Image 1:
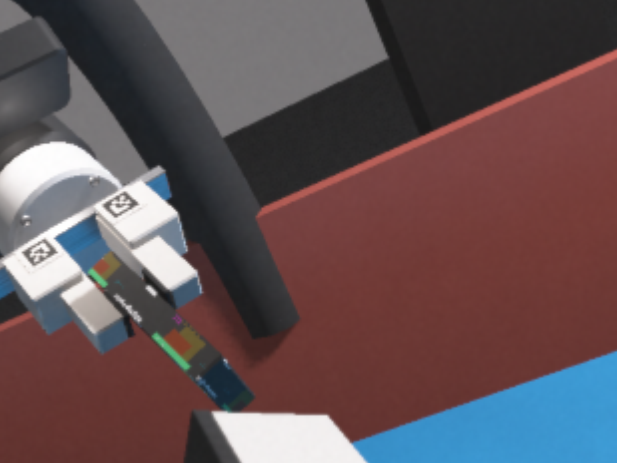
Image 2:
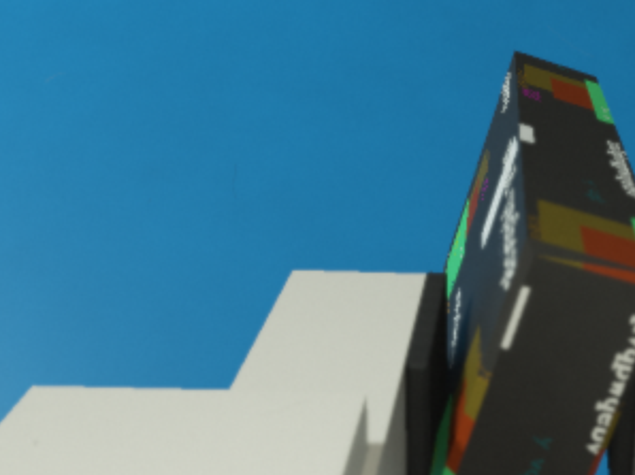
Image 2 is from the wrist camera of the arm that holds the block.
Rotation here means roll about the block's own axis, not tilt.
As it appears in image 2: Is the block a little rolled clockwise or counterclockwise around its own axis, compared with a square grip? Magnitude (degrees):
16 degrees clockwise

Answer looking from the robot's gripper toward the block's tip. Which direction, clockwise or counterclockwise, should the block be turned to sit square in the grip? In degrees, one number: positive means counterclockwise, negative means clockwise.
16

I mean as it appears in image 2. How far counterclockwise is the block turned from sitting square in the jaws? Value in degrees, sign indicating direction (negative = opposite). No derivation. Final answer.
-16
